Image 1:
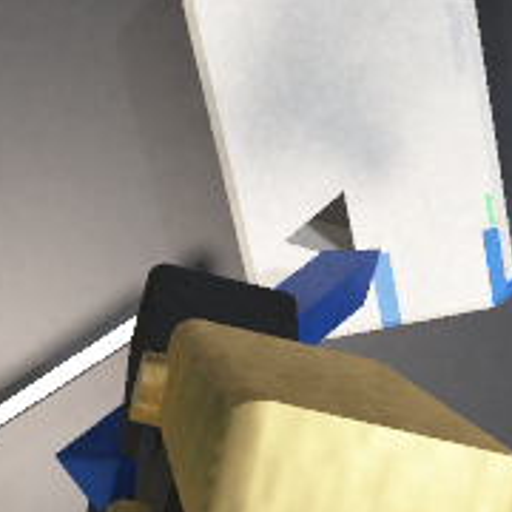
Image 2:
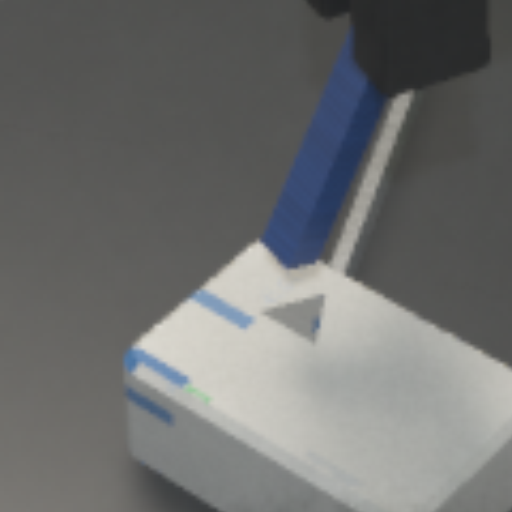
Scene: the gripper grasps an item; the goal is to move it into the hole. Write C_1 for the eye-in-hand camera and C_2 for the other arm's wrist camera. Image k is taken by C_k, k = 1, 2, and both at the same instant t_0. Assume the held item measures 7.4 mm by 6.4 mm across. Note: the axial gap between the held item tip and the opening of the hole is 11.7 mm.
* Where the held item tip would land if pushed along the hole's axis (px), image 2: [285, 328]
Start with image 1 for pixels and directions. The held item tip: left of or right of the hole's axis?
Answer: Right
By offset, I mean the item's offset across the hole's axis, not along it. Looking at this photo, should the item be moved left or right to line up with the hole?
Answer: It should be moved left.
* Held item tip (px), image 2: [287, 260]
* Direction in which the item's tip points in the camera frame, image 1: [0.56, -0.46, 0.69]
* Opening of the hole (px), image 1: [328, 232]
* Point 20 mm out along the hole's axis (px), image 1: [333, 302]
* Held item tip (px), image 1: [357, 267]
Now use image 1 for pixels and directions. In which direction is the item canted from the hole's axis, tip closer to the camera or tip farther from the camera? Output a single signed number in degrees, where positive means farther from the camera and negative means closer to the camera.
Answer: -1
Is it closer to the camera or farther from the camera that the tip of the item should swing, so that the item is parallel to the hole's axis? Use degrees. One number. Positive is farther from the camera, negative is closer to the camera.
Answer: 1
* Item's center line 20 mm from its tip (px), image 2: [350, 112]
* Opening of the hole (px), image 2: [300, 316]
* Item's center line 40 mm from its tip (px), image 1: [142, 439]
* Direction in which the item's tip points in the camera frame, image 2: [-0.35, 0.85, 0.38]
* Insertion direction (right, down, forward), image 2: [0.02, 0.68, 0.73]
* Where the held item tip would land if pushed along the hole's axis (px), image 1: [352, 228]
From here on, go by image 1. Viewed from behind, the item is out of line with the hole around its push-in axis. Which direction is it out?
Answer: Clockwise
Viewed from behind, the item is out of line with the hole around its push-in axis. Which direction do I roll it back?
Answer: Counterclockwise
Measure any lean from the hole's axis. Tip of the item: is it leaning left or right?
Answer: Right.
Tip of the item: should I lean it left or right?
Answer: Left.
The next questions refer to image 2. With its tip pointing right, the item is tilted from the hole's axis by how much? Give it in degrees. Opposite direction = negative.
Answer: -20
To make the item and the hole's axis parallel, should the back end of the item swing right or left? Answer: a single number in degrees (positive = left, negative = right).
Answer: 20
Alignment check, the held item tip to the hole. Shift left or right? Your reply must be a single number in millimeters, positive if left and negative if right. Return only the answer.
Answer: -1.7
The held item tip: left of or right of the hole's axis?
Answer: Left
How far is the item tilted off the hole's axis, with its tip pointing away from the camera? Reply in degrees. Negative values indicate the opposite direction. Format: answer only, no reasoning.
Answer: -24
